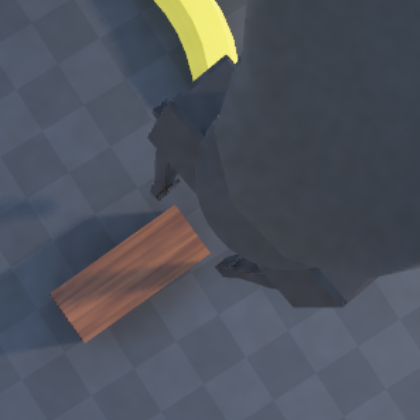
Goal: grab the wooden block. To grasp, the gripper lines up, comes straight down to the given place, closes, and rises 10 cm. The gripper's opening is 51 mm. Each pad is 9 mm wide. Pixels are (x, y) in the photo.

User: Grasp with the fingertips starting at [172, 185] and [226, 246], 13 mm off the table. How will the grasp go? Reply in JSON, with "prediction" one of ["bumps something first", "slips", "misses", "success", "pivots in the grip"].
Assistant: {"prediction": "misses"}
